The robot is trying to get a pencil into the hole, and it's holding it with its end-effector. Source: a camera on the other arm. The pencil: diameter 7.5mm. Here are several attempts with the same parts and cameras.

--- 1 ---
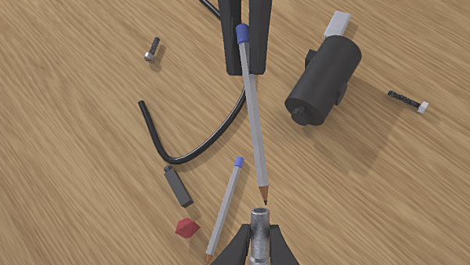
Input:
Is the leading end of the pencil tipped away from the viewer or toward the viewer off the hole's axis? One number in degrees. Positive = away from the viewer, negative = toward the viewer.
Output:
-10
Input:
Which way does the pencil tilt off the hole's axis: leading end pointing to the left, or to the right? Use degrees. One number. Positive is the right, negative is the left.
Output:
8
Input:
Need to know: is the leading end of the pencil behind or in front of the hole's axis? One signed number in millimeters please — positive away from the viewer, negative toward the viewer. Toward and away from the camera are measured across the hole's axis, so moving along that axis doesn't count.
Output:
3.1
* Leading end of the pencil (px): (266, 205)
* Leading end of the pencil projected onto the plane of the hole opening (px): (265, 208)

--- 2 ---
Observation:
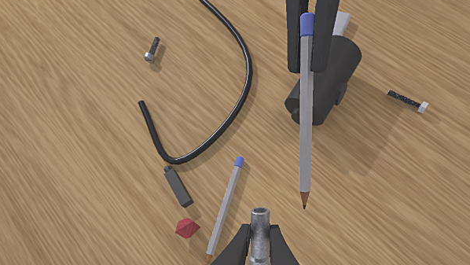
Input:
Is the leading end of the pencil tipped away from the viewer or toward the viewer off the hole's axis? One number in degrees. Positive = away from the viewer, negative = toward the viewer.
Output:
1
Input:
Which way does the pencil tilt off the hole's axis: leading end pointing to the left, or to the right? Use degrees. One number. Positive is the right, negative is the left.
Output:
2
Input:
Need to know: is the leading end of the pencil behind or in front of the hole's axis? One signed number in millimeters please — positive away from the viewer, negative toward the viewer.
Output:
4.6
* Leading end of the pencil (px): (304, 209)
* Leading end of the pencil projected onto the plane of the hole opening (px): (304, 209)

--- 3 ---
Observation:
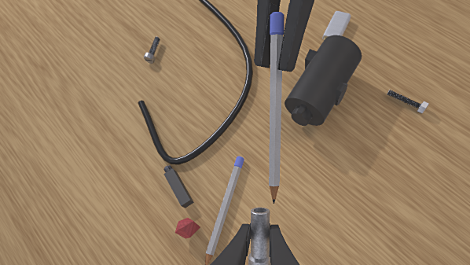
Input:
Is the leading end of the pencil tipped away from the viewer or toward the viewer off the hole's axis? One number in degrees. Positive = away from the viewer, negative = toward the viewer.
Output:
0
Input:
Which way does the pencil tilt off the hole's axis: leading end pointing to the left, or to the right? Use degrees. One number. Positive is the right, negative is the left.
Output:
0
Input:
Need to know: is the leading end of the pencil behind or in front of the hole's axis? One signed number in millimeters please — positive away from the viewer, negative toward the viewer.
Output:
7.4
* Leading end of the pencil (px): (273, 203)
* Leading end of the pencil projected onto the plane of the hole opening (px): (273, 206)

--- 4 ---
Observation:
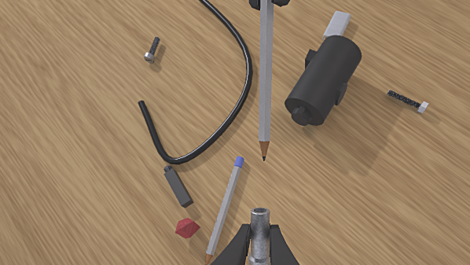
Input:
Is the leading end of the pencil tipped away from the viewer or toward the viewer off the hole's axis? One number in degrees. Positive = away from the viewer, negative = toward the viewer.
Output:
3
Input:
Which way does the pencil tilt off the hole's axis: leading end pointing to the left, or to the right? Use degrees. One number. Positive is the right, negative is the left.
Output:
0
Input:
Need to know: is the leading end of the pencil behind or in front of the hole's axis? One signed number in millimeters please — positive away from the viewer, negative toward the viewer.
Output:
2.9
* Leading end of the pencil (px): (263, 161)
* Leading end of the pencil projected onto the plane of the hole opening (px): (263, 208)

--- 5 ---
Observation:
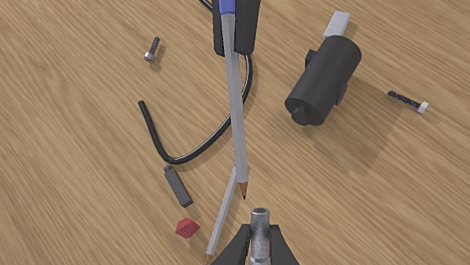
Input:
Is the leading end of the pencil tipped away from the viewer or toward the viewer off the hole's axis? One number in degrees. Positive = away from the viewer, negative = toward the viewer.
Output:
6
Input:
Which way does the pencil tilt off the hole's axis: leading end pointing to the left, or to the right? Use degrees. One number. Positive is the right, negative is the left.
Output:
4
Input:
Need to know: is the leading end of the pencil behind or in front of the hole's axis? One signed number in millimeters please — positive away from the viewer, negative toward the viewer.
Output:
-0.6
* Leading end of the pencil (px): (244, 199)
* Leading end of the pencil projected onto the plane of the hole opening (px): (244, 210)

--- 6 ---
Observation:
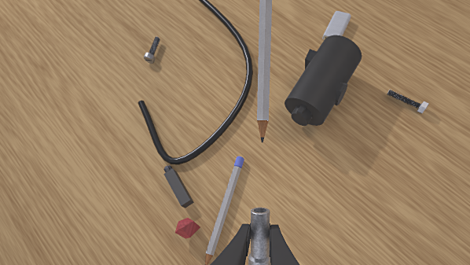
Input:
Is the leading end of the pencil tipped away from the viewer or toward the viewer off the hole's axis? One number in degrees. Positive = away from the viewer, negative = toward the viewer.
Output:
-7
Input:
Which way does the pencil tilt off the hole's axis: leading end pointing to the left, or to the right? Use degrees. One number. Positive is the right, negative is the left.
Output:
-1
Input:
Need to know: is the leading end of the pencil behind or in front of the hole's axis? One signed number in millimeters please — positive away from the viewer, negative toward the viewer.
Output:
1.5
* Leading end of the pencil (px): (262, 142)
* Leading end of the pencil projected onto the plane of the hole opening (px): (261, 209)

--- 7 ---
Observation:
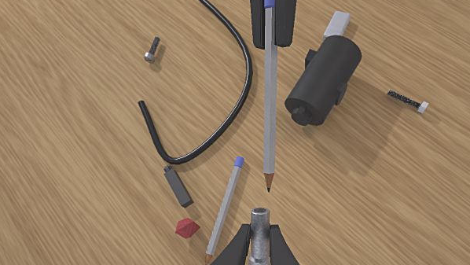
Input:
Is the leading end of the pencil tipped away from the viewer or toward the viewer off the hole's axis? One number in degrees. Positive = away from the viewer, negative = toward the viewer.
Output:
0
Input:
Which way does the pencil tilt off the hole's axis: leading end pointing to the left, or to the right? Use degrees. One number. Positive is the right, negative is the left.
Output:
0
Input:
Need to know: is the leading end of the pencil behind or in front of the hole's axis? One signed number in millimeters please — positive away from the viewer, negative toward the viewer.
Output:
-0.5
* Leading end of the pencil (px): (268, 192)
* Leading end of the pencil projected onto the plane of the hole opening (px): (268, 210)
